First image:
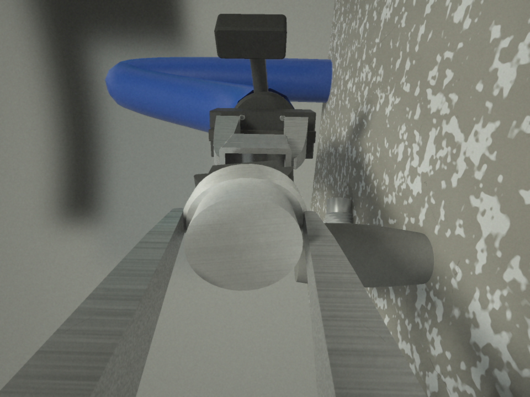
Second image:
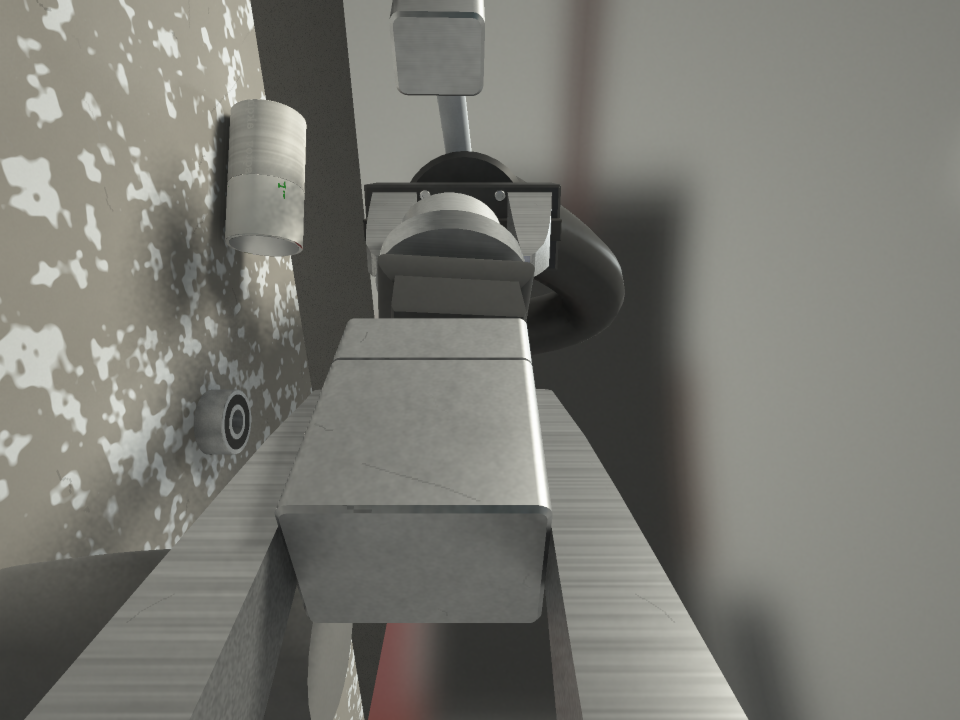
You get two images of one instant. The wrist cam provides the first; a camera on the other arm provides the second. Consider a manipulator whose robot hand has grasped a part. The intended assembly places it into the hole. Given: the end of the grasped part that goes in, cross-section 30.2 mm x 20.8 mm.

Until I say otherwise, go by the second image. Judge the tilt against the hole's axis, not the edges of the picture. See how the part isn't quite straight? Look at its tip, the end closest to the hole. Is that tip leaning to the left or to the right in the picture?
Right

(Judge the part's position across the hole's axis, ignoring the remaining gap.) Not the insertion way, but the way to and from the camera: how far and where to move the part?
1.2 mm closer to the camera

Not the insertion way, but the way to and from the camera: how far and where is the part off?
1.2 mm too far from the camera

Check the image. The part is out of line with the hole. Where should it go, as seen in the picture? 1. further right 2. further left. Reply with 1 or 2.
2

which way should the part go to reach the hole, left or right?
left

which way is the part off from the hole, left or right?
right
